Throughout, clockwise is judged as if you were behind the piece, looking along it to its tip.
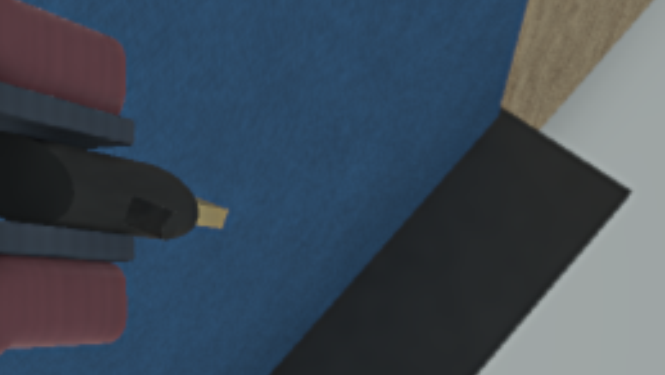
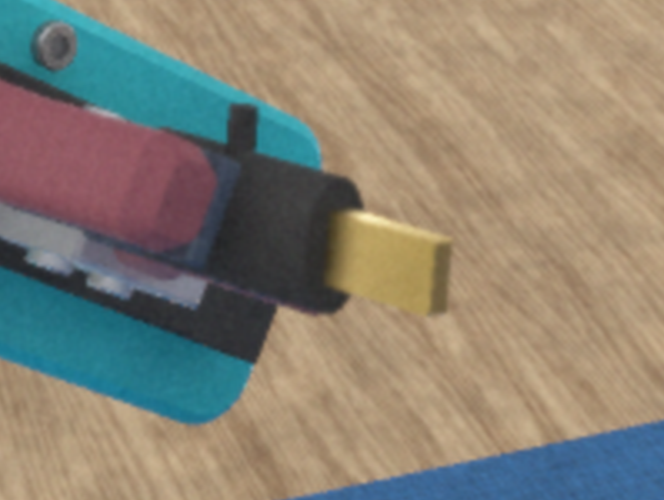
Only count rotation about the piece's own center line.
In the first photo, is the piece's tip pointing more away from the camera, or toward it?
Away
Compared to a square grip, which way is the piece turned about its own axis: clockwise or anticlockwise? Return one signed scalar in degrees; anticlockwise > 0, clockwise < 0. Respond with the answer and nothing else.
-22.2
